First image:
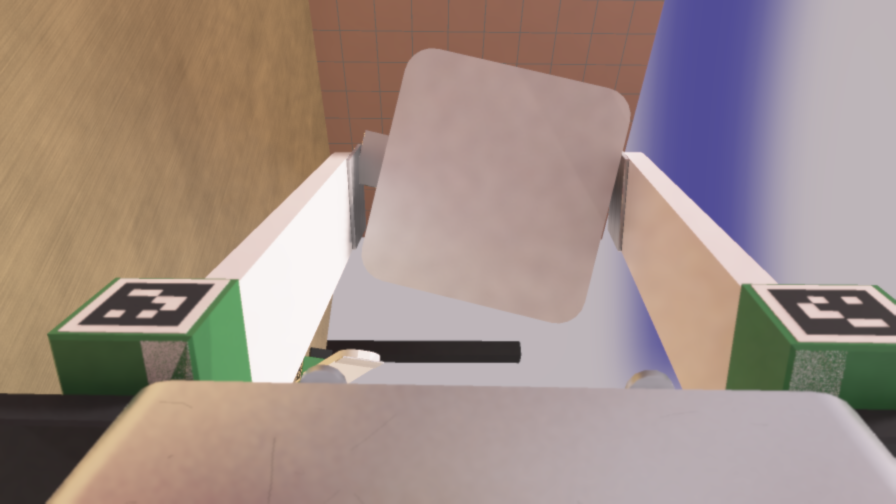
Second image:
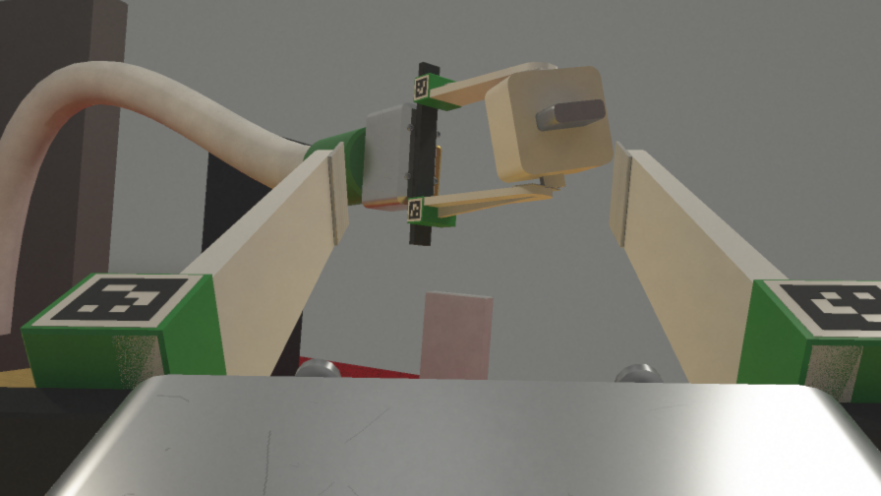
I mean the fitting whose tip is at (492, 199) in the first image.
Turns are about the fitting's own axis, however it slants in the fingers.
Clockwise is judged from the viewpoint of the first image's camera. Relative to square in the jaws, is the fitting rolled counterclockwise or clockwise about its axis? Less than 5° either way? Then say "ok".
Clockwise
